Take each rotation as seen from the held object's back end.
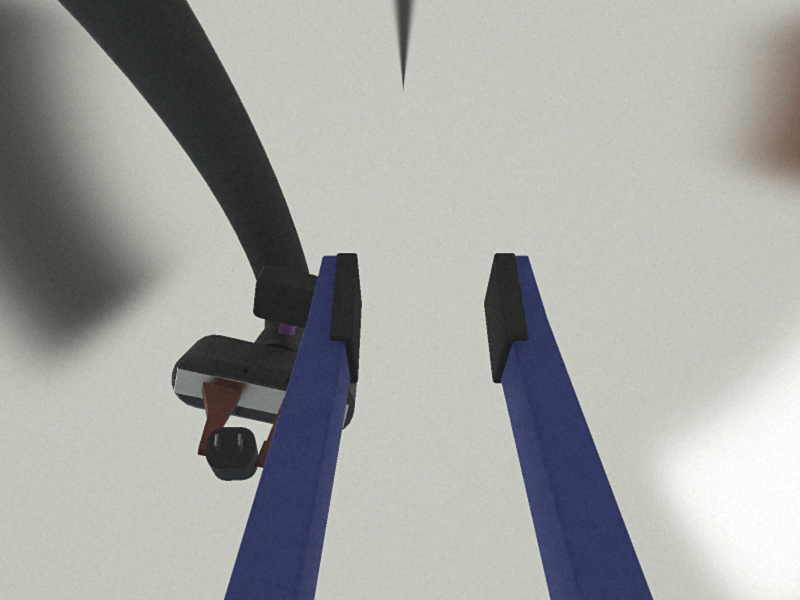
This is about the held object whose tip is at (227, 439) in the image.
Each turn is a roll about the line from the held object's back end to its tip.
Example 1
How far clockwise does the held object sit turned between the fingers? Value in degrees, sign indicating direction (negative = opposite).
+13
